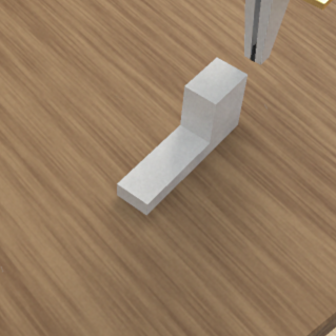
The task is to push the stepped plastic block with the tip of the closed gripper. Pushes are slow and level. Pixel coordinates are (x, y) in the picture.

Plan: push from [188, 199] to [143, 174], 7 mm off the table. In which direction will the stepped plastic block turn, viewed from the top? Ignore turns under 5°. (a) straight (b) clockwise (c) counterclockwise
b
